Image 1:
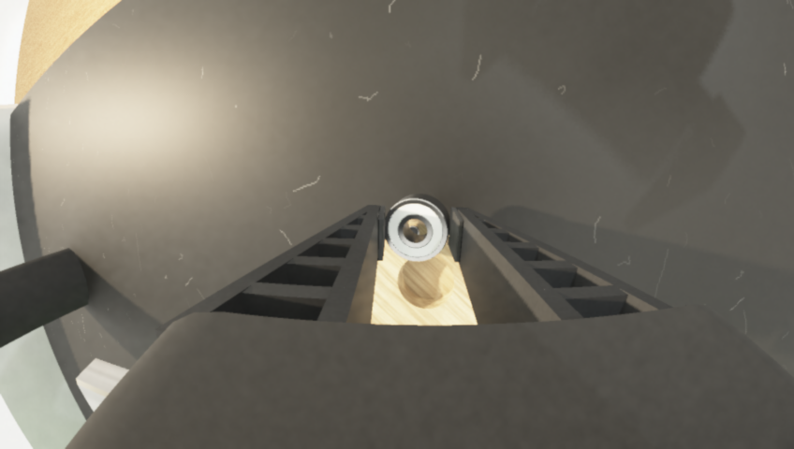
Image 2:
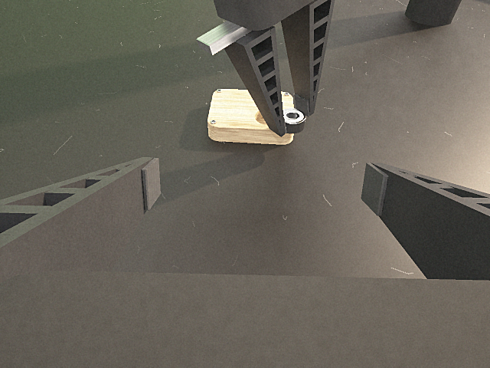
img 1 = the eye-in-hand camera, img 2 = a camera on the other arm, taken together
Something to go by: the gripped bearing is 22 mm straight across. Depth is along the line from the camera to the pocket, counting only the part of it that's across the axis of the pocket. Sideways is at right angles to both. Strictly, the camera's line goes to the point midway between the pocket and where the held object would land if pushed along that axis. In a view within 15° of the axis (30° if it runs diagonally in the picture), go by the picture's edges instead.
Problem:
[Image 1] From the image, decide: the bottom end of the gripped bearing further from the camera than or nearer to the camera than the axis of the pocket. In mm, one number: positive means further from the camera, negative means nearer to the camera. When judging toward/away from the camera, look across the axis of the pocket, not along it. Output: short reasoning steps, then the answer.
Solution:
Image 1: leading end at (420, 223), pocket at (425, 282)
Image 2: leading end at (290, 125), pocket at (267, 116)
Let g be the gap along the axis, d the offset away from image 1's camera, and s the offset to the right in image 1
s ≈ -13.1 mm
In image 1 it looks -18.4 mm out along the axis: 0.4 g + 0.91 d + 0.11 s = -18.4
In image 2 it looks -5.3 mm out along the axis: 0.81 g + 0.56 d - 0.17 s = -5.3
Solving: g = 5.2 mm, d = -20.9 mm
=> -20.9
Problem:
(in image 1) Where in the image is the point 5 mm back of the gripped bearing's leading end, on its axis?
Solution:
(417, 227)
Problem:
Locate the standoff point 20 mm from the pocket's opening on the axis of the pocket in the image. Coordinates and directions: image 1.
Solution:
(415, 304)
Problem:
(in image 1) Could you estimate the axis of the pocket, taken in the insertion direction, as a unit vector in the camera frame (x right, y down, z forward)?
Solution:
[0.25, -0.20, 0.95]
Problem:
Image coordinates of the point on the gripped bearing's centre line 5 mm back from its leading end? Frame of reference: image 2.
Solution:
(291, 120)
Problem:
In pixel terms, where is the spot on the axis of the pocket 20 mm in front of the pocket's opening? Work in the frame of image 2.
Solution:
(269, 96)
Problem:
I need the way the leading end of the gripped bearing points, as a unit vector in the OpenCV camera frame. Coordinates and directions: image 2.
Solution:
[0.01, 0.73, 0.69]
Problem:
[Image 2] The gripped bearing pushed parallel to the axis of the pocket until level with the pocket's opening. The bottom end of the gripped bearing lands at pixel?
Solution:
(289, 130)
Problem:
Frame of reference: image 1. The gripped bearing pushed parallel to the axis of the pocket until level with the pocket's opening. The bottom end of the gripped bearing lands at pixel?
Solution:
(422, 221)
